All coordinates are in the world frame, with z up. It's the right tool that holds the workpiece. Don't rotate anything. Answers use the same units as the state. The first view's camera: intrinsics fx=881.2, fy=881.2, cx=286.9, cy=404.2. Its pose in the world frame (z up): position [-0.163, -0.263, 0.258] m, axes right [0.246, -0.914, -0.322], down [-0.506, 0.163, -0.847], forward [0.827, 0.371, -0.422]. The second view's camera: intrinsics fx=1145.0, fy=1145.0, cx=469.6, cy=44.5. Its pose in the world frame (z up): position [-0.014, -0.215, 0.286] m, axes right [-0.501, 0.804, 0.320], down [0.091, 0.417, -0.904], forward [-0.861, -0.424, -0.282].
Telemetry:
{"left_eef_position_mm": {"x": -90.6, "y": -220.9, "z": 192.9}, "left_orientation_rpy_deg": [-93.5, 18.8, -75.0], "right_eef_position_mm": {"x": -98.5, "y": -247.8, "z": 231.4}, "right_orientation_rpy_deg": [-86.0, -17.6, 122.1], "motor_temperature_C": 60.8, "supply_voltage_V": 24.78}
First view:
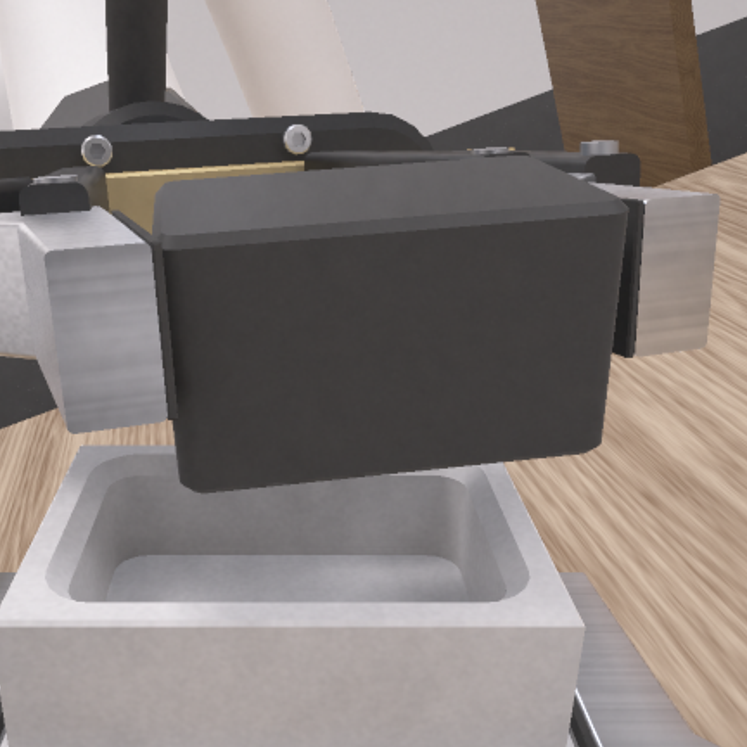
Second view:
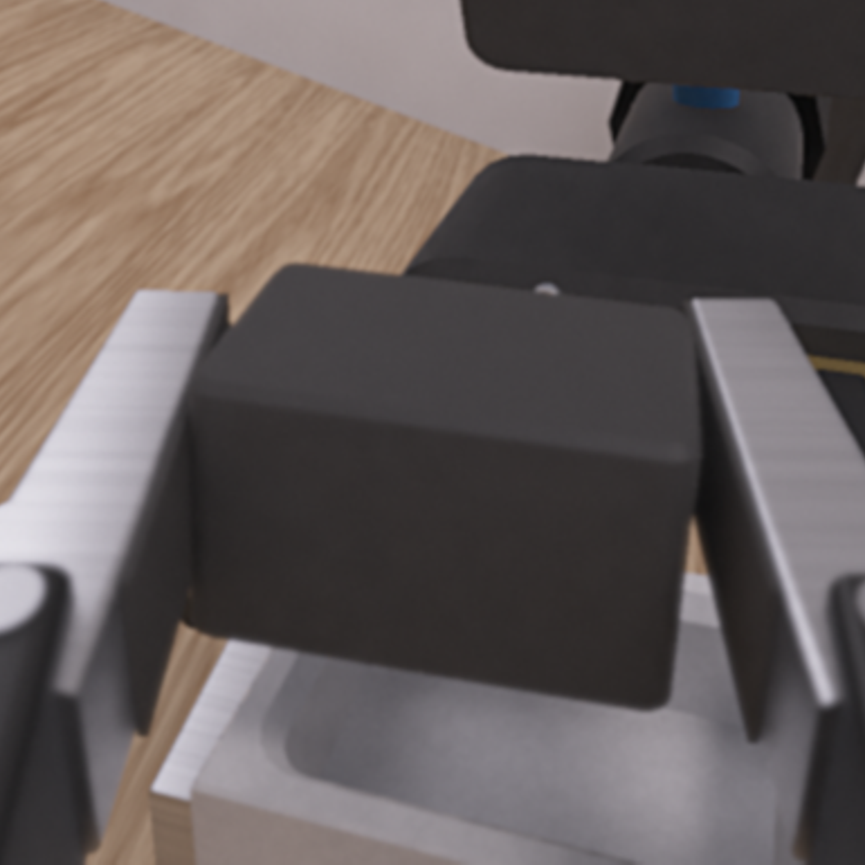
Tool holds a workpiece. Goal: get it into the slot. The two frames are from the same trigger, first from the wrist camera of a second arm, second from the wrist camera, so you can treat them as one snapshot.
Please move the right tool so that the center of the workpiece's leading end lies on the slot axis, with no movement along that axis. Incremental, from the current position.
{"x": -3.5, "y": 7.0, "z": 2.7}
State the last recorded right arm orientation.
[-86.0, -17.6, 122.1]
